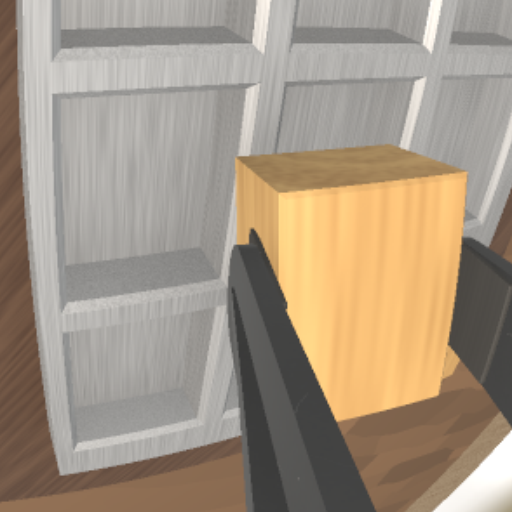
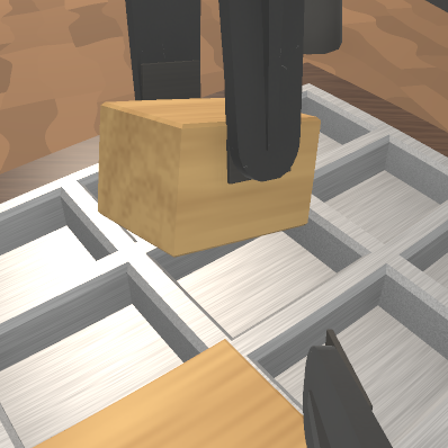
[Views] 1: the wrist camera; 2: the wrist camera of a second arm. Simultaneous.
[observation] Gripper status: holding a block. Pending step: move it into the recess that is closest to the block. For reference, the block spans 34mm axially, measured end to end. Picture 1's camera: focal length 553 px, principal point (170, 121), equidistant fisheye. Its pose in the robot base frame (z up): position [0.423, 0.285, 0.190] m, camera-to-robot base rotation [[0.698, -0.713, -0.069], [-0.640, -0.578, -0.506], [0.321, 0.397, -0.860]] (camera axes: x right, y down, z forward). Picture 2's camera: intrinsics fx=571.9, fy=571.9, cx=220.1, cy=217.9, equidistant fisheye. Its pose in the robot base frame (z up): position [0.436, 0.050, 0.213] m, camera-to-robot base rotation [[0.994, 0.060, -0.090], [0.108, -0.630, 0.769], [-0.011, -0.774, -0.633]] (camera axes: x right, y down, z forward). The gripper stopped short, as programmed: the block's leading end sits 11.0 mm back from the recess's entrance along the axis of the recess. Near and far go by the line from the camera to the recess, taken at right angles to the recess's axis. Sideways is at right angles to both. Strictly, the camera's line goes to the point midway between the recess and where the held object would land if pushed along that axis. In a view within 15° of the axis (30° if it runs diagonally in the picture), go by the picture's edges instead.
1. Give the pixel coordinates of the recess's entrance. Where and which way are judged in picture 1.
(341, 182)
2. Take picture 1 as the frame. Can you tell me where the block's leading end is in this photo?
(313, 252)
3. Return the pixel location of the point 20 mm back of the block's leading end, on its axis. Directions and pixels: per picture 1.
(346, 285)
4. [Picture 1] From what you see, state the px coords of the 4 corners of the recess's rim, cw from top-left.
(291, 89), (419, 83), (375, 249), (258, 276)
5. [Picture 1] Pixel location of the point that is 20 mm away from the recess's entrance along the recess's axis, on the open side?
(388, 223)
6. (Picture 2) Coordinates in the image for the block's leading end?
(203, 220)
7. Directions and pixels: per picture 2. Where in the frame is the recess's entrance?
(259, 253)
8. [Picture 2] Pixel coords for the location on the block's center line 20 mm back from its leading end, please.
(208, 155)
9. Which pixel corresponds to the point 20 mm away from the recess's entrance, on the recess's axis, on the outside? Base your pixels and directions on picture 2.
(262, 202)
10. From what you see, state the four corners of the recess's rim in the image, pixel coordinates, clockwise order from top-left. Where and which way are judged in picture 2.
(153, 253), (279, 192), (363, 251), (232, 333)
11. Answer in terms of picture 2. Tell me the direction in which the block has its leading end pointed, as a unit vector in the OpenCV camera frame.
[-0.08, 0.94, 0.32]
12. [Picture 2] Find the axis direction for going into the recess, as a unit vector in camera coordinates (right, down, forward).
[0.01, 0.77, 0.63]
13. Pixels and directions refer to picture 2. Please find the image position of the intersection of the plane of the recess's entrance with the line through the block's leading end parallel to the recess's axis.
(204, 247)
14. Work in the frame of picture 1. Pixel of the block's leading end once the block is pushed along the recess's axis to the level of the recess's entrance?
(291, 228)
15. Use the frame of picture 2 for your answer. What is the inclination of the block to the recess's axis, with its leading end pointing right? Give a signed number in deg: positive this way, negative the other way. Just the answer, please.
-5
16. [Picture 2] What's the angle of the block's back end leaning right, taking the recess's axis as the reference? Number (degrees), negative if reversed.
+5
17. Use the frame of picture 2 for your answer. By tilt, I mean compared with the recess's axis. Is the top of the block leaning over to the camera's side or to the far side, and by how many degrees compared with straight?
To the far side, 20 degrees.
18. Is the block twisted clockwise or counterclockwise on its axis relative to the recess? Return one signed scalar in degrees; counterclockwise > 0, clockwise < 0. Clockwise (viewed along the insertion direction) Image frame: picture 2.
+3
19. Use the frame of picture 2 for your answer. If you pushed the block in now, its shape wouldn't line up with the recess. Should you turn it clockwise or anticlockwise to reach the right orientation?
Turn it clockwise.
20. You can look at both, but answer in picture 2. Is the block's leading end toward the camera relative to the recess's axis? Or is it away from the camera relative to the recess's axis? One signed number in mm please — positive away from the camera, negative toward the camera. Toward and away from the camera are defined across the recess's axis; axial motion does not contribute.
+2.5
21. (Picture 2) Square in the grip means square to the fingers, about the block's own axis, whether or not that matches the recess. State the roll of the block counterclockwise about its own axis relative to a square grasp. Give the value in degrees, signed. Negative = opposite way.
+4
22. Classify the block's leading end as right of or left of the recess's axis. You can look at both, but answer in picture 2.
left
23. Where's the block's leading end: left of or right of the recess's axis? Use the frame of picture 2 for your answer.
left
